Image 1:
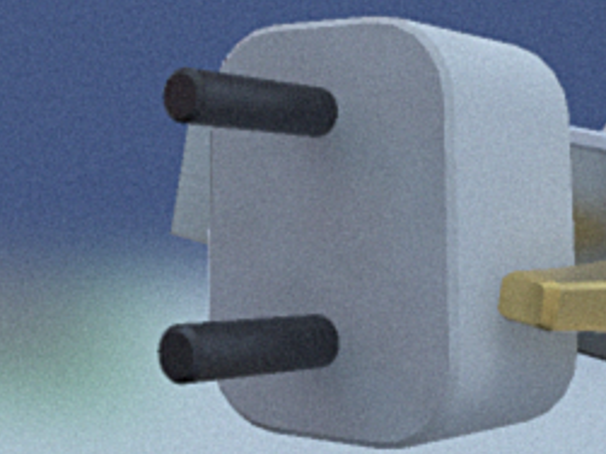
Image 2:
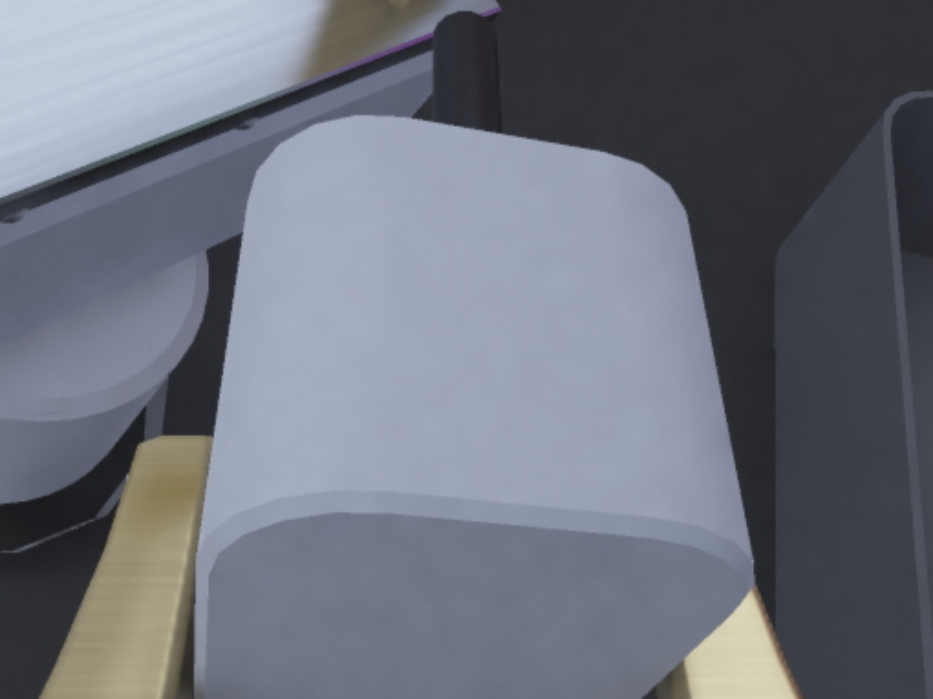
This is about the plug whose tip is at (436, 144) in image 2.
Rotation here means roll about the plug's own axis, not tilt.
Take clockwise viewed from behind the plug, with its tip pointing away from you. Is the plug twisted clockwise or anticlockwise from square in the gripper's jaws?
clockwise
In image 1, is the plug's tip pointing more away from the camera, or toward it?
toward
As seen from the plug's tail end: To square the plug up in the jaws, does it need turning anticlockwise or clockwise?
anticlockwise
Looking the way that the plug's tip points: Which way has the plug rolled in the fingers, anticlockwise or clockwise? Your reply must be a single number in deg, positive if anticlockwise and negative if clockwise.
-11
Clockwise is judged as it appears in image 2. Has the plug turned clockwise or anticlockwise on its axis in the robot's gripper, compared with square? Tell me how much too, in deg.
11° clockwise
